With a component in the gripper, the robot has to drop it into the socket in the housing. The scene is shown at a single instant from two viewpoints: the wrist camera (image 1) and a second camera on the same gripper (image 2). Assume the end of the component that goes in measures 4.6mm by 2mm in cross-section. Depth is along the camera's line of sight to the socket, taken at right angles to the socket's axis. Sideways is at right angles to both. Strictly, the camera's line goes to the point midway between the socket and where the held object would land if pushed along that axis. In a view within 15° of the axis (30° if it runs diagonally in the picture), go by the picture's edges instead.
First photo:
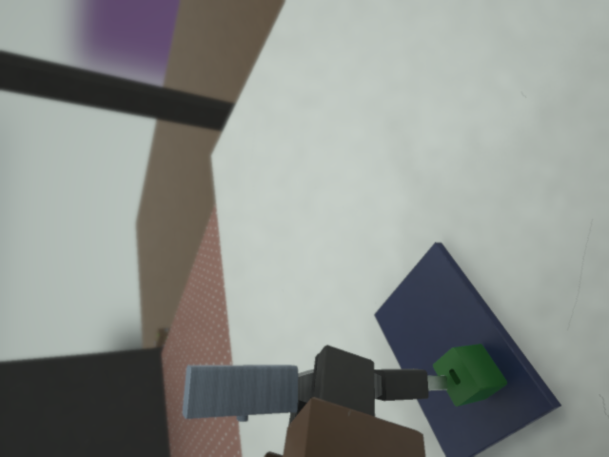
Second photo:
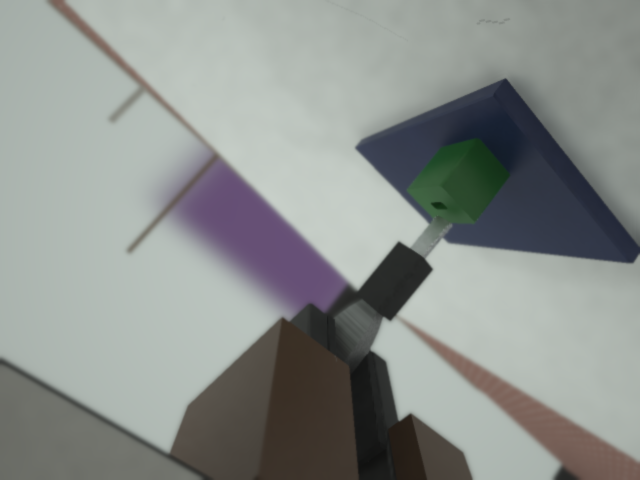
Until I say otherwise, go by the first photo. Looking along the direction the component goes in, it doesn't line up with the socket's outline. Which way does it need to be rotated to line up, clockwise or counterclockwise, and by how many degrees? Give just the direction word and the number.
counterclockwise 31
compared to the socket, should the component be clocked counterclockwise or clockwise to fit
counterclockwise
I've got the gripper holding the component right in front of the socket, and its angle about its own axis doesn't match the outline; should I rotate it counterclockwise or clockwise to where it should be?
Rotate it 31° counterclockwise.
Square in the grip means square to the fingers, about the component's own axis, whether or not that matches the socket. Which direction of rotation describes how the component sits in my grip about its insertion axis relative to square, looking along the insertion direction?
Clockwise
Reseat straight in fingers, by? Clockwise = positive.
-31°
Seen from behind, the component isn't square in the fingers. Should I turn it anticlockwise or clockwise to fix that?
anticlockwise
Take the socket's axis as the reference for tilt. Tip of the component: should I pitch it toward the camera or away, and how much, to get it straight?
Away, 4°
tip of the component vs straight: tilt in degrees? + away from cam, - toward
-4°
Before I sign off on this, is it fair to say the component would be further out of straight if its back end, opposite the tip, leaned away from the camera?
Yes
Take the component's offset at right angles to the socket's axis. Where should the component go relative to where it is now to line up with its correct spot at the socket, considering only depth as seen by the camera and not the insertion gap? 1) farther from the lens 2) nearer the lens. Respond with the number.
2
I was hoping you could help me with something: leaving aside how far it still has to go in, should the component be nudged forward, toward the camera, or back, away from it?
forward
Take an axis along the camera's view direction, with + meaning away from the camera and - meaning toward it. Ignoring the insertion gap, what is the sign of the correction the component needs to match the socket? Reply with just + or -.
-
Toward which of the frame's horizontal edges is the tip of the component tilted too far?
Toward the bottom edge
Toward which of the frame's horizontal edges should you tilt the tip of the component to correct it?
Toward the top edge
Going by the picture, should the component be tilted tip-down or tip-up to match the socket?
tip-up
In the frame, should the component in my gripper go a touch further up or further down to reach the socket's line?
up
